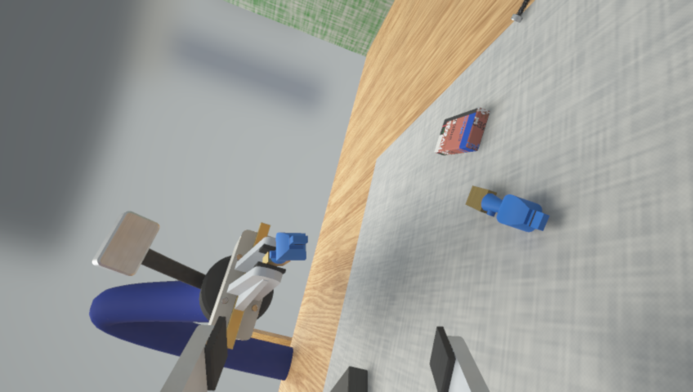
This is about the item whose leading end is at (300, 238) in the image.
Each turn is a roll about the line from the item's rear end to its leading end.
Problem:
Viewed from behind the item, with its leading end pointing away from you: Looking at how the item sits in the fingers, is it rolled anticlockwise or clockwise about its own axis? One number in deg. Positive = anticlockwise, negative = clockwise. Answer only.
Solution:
-16
